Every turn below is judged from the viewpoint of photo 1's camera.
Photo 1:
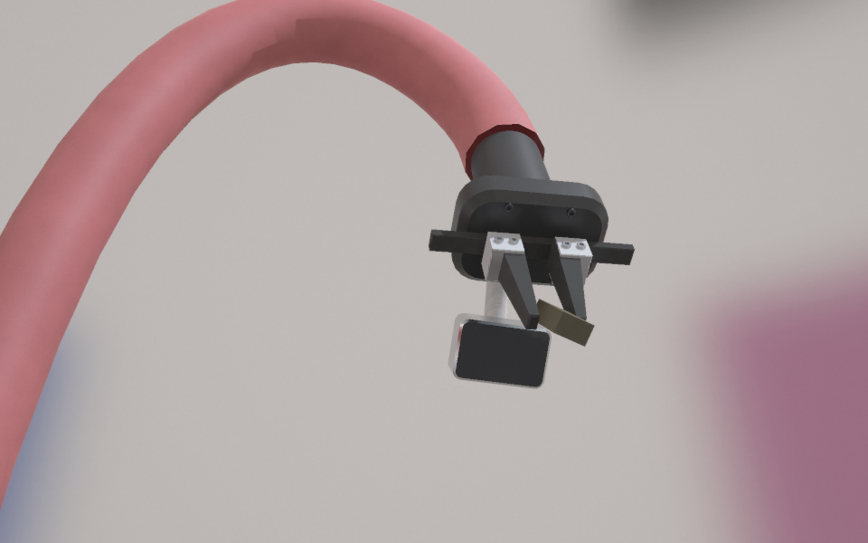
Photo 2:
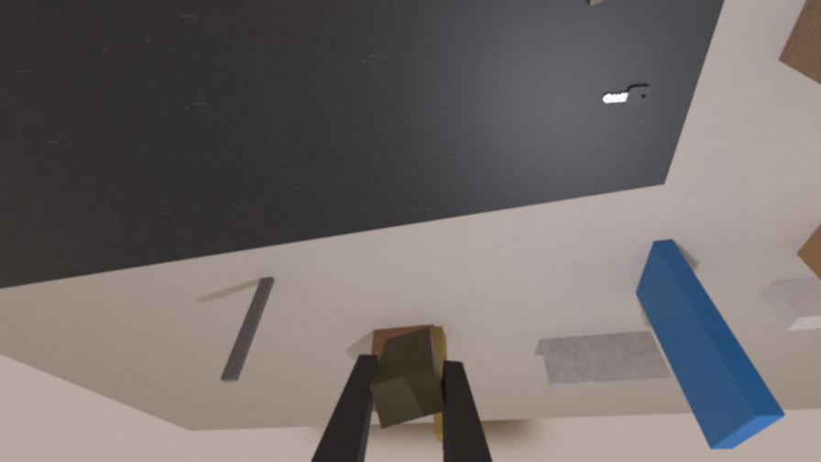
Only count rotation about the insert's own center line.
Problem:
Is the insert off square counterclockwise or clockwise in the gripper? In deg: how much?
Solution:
clockwise, 20°
